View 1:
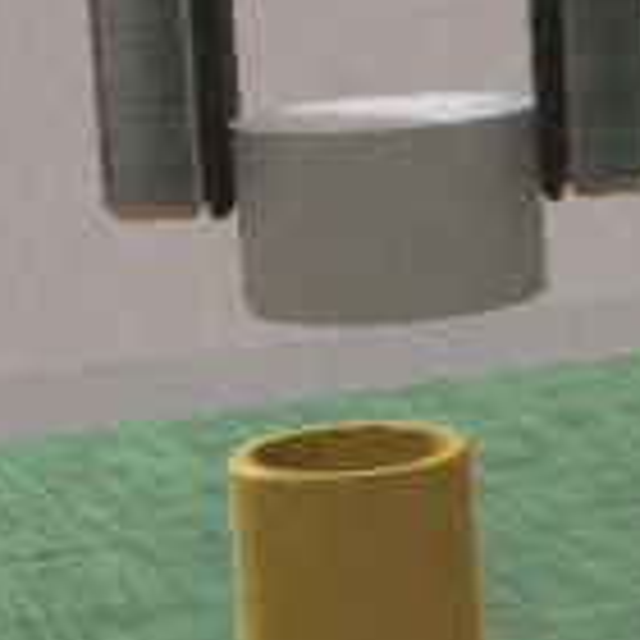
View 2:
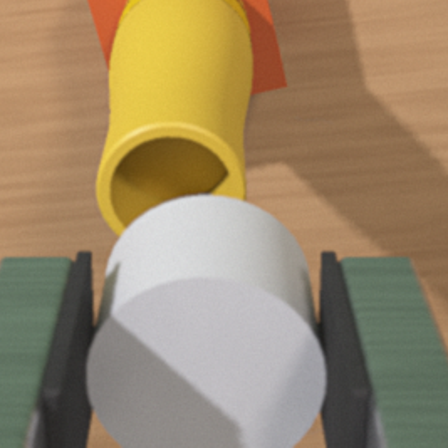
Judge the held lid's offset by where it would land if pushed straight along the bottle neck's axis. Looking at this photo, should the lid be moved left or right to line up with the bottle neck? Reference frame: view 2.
It should be moved left.
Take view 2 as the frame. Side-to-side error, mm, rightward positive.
5.9 mm
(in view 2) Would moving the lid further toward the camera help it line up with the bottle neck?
Yes
